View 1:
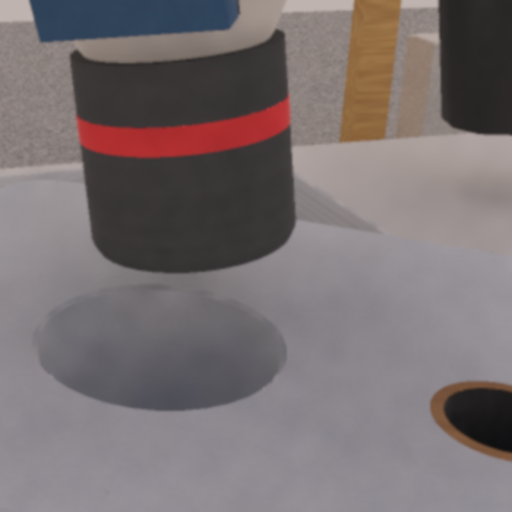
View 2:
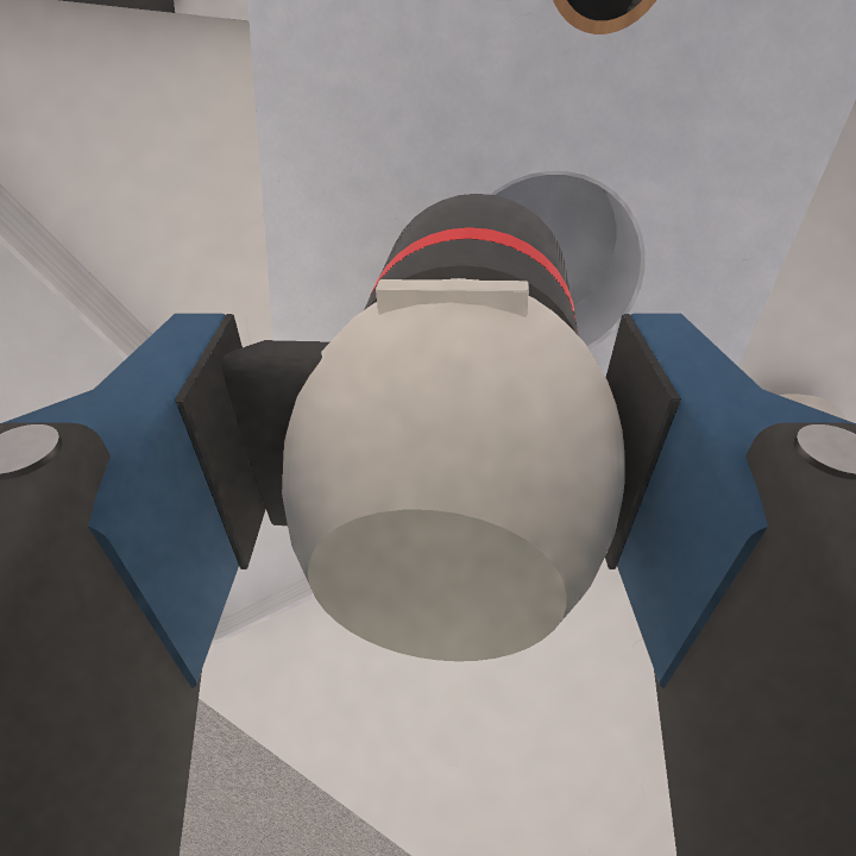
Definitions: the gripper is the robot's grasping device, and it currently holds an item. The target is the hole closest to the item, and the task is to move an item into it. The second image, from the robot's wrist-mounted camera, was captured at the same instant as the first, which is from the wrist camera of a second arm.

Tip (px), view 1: (193, 235)
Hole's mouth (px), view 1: (158, 339)
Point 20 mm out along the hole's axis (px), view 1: (164, 203)
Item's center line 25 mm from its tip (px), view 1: (177, 64)
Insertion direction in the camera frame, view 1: [-0.02, 0.94, 0.33]
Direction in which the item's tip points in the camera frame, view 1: [0.11, 0.95, 0.28]
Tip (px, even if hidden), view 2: (475, 283)
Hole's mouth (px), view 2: (545, 275)
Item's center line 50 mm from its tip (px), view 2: (445, 509)
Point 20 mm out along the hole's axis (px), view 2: (553, 312)
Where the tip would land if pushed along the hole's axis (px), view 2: (477, 266)
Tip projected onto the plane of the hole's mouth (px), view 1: (190, 303)
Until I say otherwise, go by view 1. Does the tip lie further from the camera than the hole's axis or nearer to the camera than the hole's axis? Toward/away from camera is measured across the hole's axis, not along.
Further
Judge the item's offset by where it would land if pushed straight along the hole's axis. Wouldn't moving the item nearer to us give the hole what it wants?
Yes
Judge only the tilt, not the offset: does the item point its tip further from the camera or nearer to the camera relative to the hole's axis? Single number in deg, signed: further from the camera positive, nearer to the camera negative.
-2
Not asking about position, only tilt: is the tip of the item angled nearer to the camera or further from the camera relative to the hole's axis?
Nearer
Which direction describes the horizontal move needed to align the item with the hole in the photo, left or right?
Left
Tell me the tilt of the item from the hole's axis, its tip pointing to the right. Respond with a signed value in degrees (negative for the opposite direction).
8
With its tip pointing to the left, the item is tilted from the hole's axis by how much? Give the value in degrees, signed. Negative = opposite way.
-8
